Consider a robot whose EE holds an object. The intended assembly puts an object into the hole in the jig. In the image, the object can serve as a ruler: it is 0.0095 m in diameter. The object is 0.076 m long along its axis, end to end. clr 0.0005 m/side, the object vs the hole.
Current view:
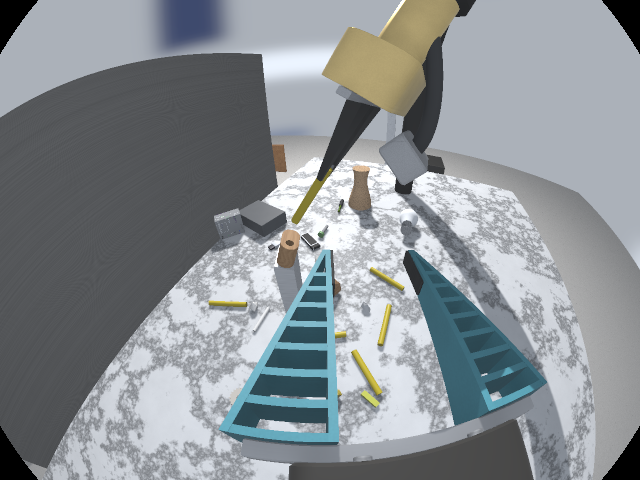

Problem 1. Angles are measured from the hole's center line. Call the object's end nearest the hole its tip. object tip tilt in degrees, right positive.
-14
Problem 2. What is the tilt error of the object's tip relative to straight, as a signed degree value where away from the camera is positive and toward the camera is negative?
+5°
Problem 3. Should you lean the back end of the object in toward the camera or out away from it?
away
